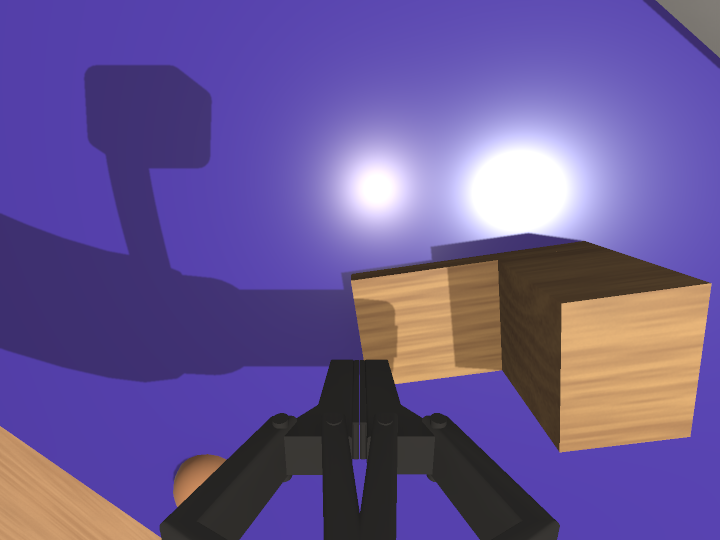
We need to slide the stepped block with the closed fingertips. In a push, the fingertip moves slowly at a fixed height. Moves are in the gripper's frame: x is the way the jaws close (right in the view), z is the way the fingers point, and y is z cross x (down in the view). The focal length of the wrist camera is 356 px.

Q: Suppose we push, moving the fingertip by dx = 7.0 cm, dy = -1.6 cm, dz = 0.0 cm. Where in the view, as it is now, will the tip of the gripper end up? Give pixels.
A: [544, 336]

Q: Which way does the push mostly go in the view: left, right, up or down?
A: right

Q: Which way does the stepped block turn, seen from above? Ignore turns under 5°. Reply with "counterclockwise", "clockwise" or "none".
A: none

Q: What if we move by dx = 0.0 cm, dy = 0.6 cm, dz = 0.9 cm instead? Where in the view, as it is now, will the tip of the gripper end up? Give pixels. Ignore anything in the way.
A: [359, 375]

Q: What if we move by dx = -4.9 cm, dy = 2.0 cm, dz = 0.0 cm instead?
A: [238, 417]
